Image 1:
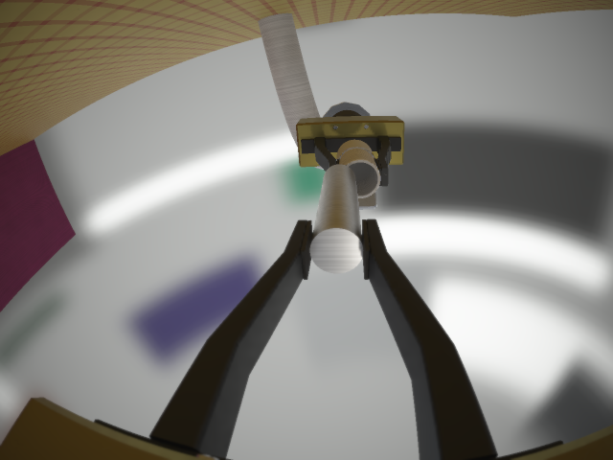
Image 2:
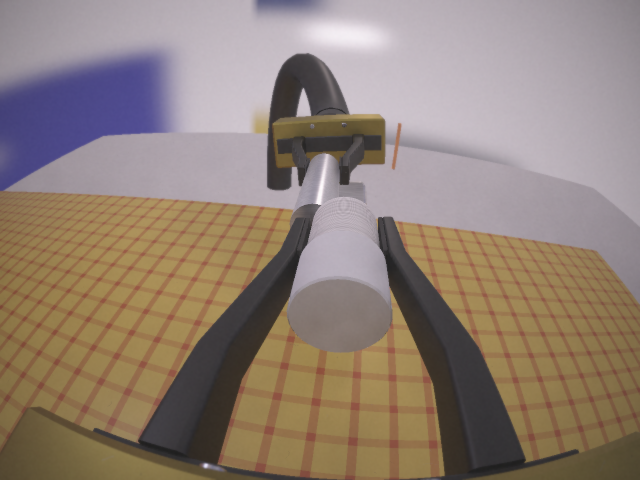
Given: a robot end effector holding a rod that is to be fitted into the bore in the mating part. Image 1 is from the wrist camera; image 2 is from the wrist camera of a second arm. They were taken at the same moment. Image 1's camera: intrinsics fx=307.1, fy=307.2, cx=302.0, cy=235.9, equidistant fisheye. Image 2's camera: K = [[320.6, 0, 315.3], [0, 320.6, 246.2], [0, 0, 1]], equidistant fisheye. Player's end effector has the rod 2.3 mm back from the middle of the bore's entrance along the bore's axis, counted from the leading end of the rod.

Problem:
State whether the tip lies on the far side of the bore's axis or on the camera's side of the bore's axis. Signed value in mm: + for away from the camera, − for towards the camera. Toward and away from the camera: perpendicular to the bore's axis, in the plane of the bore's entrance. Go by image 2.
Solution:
4
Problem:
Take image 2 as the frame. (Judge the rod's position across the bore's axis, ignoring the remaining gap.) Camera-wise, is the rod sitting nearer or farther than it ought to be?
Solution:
farther
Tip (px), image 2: (313, 226)
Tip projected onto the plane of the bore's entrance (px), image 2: (313, 228)
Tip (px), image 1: (339, 179)
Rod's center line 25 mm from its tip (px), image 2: (317, 206)
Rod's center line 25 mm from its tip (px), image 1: (339, 191)
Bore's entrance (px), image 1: (360, 179)
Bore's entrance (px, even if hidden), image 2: (344, 226)
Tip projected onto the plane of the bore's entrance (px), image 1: (339, 178)
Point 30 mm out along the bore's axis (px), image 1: (363, 194)
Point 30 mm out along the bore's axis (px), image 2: (345, 201)
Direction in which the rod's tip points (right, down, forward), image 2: [-0.08, 0.51, -0.86]
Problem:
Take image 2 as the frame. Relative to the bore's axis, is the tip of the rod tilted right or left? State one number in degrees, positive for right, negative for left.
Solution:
1
